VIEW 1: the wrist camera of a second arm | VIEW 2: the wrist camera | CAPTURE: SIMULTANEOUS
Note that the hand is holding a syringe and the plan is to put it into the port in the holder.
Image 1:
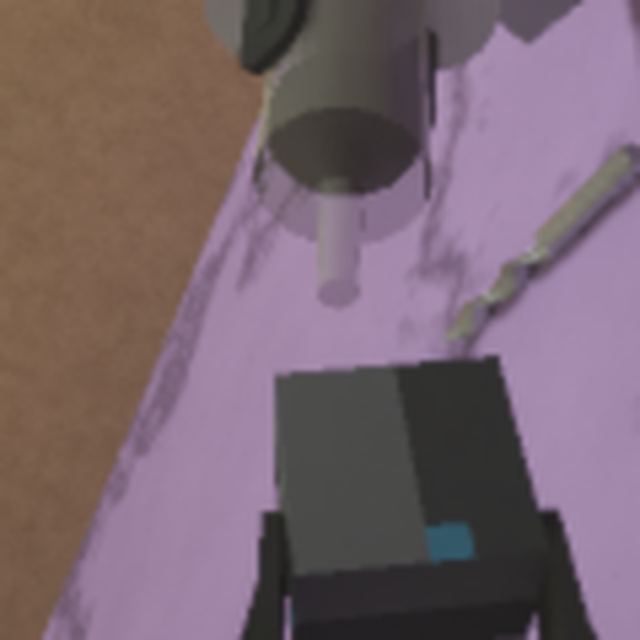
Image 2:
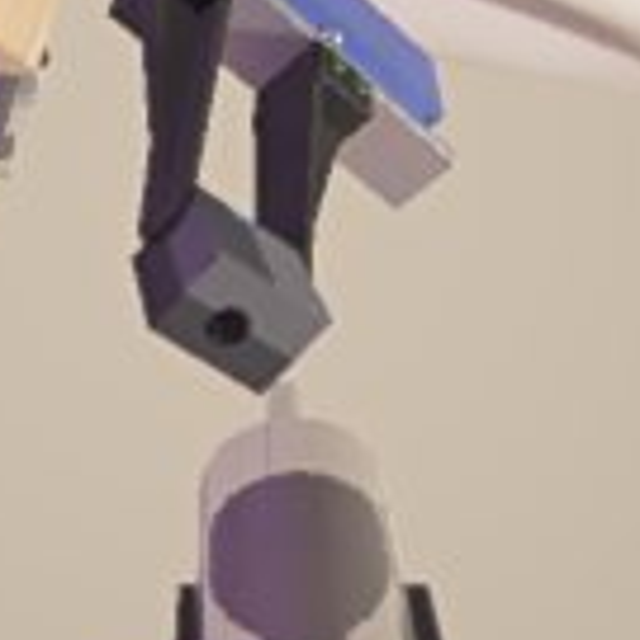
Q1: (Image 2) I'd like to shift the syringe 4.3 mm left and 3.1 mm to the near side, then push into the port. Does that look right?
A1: No. Tilt the syringe's tail end 10° right and 5° to the far side, pivoting on its tip. Then make that move, and push it straight in.
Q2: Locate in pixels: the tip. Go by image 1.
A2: (336, 293)
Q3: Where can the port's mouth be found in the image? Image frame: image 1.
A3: (398, 417)
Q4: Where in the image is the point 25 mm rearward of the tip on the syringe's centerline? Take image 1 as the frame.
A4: (343, 161)
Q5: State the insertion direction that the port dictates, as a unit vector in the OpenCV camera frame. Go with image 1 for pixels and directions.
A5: [0.11, 0.63, -0.77]
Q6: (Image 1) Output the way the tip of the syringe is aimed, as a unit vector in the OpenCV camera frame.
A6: [-0.04, 0.54, -0.84]
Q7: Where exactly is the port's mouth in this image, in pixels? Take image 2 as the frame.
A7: (228, 327)
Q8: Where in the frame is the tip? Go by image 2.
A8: (284, 394)
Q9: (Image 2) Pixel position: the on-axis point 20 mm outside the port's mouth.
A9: (256, 405)
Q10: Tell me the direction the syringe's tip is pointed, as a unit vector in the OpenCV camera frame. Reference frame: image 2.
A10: [-0.01, -0.42, 0.91]
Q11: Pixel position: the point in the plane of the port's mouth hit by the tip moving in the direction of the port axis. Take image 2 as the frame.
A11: (259, 332)
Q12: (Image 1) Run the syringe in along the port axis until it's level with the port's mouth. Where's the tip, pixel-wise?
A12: (355, 410)
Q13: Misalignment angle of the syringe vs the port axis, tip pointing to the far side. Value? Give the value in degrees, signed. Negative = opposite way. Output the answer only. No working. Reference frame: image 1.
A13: -8
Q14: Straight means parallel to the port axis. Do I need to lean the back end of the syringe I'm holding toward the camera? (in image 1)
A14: Yes.
